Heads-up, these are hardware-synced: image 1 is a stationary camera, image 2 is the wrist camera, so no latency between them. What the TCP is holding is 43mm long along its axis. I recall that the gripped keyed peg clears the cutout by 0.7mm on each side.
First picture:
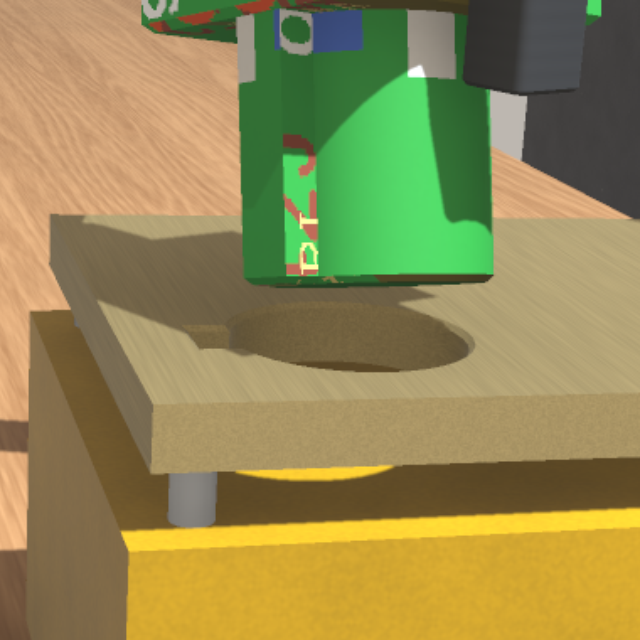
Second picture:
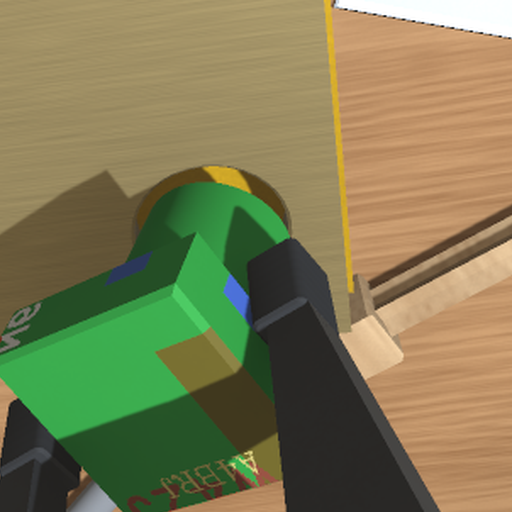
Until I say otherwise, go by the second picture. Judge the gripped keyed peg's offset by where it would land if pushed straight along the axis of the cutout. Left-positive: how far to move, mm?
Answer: 1 mm
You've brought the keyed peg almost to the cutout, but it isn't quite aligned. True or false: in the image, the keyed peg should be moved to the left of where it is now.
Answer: True
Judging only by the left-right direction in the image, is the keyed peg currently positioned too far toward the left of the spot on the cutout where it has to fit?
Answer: No
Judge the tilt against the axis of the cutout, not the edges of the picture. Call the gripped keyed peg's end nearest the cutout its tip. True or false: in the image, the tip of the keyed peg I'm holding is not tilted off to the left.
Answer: True
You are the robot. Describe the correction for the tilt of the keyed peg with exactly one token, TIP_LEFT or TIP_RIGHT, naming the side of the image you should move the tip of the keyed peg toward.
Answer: TIP_LEFT
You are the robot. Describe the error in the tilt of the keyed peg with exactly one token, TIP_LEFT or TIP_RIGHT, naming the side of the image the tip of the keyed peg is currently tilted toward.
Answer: TIP_RIGHT
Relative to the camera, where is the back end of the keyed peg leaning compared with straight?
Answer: Away from the camera
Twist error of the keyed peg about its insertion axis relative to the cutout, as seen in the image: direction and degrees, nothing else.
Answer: counterclockwise 29°
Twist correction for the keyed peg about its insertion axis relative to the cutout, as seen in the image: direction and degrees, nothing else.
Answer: clockwise 29°
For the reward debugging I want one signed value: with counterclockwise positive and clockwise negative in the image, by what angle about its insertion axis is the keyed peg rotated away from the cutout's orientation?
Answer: 29°
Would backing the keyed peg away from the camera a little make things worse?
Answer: No
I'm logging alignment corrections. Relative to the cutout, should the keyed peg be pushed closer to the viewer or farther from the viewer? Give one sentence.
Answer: It should be pushed farther from the viewer.
